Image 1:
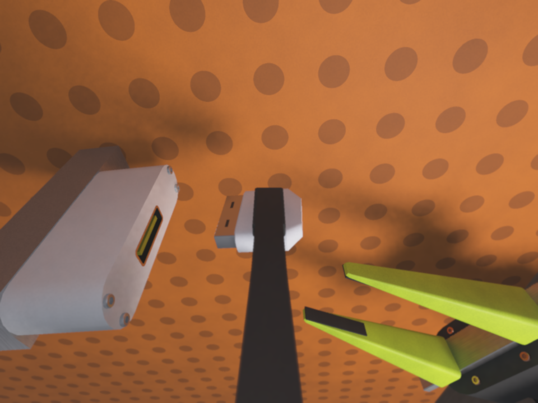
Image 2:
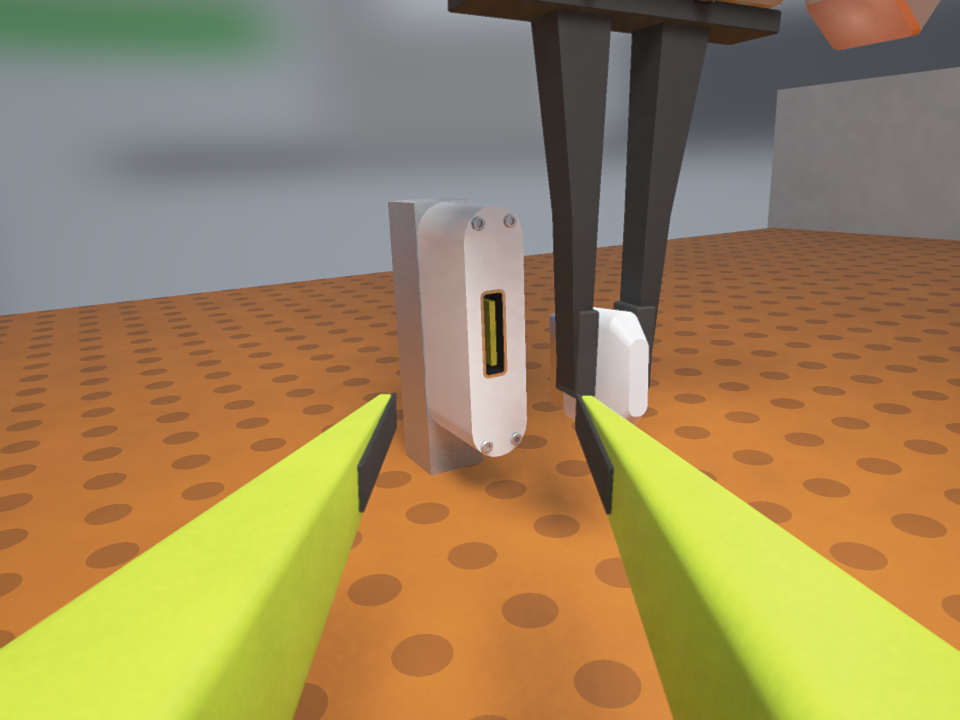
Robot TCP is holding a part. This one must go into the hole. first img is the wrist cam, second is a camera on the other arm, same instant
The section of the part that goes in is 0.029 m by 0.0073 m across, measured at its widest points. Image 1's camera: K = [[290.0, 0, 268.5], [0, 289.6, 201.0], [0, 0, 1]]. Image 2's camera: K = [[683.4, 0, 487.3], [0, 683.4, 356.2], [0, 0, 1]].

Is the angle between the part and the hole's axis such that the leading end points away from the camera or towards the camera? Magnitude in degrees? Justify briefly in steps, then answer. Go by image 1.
If it were straight, the part would be seen about 77° from end-on
It's seen about 73° from end-on
Its tail end leans 77 - 73 = 4° towards the camera, so its leading end points away from the camera
Answer: 4° away
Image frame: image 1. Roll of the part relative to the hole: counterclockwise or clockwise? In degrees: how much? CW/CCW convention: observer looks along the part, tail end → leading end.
3° clockwise
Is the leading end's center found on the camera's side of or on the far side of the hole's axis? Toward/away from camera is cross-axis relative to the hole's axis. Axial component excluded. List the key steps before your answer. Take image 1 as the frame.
Image 1: leading end at (222, 220), hole at (150, 233)
Image 2: leading end at (558, 358), hole at (494, 334)
Let g be the gap along the axis, d the offset away from image 1's camera, and s the offset downward in image 1
s ≈ -3.4 mm
In image 1 it looks 30.4 mm out along the axis: 0.9 g + 0.45 d + 0.01 s = 30.4
In image 2 it looks 0.1 mm across the axis (down is positive): 0.95 d - 0.3 s = 0.1
Solving: g = 34.3 mm, d = -1.0 mm
Answer: camera's side
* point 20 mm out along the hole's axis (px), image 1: (192, 230)
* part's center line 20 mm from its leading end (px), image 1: (266, 218)
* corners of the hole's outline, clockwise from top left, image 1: (156, 206), (162, 218), (143, 264), (136, 253)
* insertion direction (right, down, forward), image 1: [-0.99, 0.09, 0.07]
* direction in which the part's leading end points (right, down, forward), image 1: [-0.99, 0.06, 0.13]
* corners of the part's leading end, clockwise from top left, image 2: (549, 313), (567, 311), (568, 401), (549, 404)
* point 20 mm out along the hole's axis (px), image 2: (525, 345)
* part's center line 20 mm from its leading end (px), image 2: (600, 368)
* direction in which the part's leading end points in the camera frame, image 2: [-0.52, -0.15, 0.84]
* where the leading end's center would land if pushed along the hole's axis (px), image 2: (501, 337)
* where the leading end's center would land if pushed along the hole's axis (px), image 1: (149, 226)
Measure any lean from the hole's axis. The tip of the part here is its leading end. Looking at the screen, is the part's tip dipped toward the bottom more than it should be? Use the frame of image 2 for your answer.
Yes
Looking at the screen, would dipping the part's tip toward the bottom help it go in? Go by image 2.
No
